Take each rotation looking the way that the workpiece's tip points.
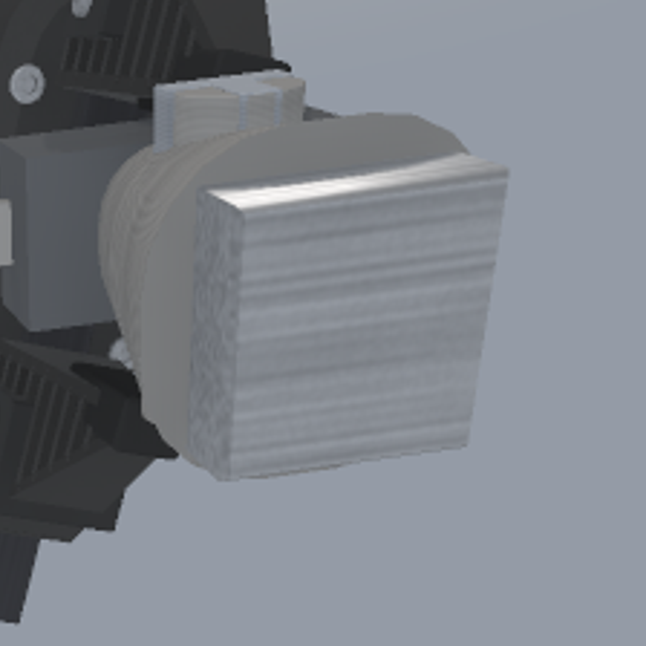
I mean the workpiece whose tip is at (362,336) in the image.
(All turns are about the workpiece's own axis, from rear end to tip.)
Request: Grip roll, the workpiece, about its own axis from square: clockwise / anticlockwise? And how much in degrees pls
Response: Clockwise, 17°
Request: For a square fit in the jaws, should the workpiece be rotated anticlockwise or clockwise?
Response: Anticlockwise
